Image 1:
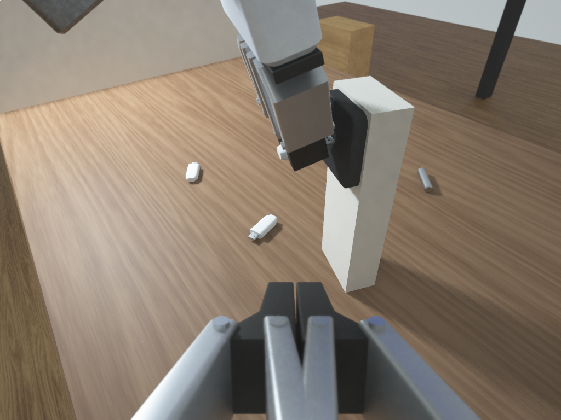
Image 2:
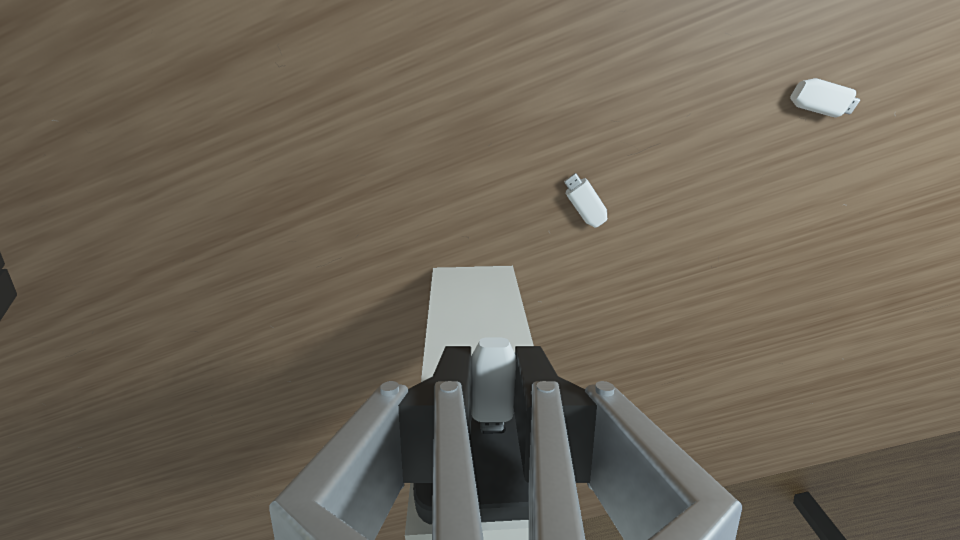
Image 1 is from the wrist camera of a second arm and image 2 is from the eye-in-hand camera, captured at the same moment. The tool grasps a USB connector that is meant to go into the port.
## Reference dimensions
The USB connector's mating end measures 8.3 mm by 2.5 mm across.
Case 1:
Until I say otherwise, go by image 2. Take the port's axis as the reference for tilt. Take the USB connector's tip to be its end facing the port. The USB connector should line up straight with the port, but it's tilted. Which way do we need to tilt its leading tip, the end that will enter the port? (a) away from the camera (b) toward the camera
a
